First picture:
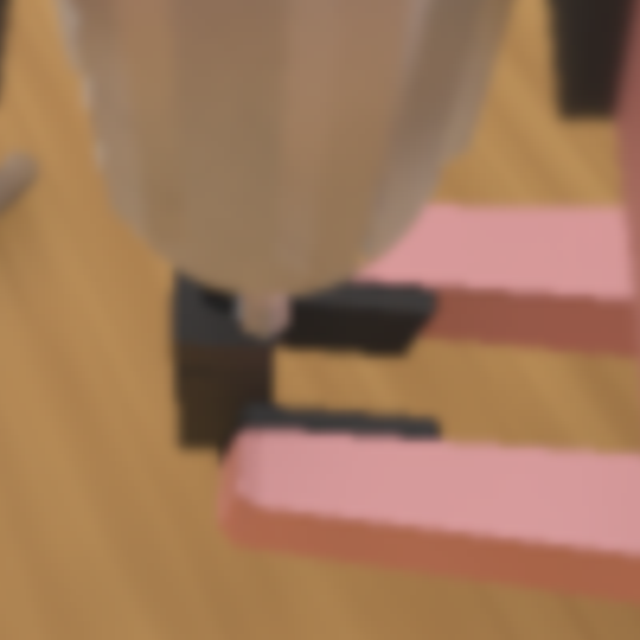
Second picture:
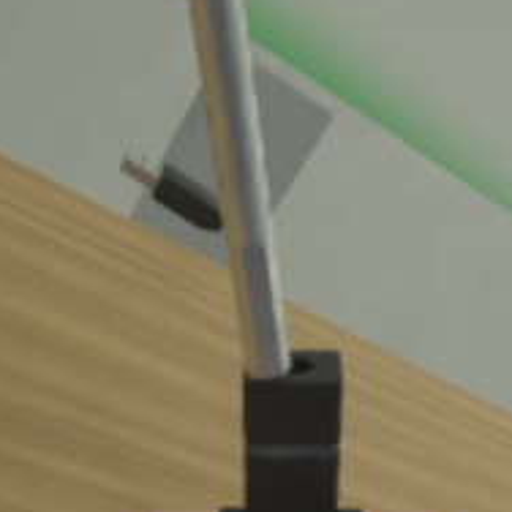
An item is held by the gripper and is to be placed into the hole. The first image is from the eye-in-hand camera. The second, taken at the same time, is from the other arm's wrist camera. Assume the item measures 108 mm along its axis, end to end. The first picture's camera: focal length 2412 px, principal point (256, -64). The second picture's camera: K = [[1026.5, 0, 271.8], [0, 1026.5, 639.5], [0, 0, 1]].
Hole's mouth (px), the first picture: (224, 290)
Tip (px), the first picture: (263, 314)
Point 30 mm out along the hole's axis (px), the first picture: (222, 104)
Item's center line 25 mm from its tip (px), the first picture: (267, 221)
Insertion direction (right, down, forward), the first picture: [-0.01, 0.49, 0.87]
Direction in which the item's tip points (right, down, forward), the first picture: [-0.01, 0.37, 0.93]
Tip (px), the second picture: (269, 373)
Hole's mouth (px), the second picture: (292, 365)
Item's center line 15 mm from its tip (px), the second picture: (239, 167)
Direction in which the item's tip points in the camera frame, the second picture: [0.14, 0.81, 0.57]
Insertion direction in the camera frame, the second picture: [0.00, 0.82, 0.57]
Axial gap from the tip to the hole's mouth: 0.4 mm
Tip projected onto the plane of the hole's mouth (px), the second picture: (269, 377)
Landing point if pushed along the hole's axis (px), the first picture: (263, 316)

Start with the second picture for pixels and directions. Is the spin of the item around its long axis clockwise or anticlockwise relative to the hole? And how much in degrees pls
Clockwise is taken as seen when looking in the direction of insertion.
Hard to tell from this view: somewhere between 4° clockwise and 25° anticlockwise. A closer look or another angle would help.

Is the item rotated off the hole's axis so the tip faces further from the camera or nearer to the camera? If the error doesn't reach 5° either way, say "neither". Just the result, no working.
neither

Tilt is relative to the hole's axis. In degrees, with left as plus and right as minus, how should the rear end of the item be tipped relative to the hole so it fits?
-8°

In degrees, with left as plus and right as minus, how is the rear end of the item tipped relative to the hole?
+8°

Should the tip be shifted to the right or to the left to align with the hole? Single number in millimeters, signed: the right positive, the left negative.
+1.9

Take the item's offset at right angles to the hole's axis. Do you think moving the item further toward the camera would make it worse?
Yes

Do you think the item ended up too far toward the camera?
Yes

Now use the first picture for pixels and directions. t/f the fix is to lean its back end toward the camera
false

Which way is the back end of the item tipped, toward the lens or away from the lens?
Toward the lens
